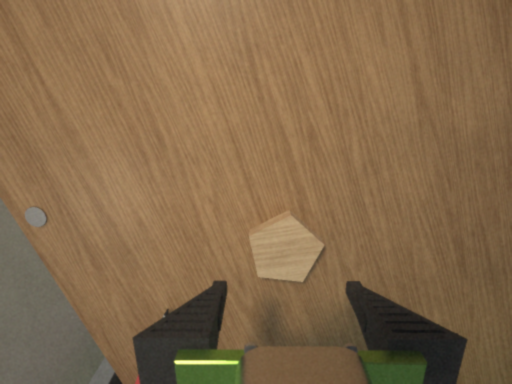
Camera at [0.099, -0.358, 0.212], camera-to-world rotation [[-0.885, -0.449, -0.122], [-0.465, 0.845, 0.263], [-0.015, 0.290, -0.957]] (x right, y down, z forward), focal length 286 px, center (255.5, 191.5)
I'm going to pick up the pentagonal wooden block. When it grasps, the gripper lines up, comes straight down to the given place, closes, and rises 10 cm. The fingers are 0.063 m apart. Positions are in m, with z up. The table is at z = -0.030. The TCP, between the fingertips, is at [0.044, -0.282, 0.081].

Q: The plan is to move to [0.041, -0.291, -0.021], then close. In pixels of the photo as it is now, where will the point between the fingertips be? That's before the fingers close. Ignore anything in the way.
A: [283, 208]

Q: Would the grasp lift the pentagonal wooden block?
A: No.

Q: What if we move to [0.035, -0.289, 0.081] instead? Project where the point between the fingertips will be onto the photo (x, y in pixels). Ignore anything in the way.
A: [306, 283]

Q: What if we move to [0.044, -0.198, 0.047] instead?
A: [224, 346]

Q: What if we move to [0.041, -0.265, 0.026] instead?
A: [271, 261]

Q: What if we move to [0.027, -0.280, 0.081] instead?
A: [310, 303]

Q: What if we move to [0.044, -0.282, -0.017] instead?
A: [275, 217]

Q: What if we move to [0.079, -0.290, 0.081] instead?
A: [232, 247]

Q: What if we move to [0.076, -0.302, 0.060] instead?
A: [250, 215]

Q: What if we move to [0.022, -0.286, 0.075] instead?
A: [323, 290]
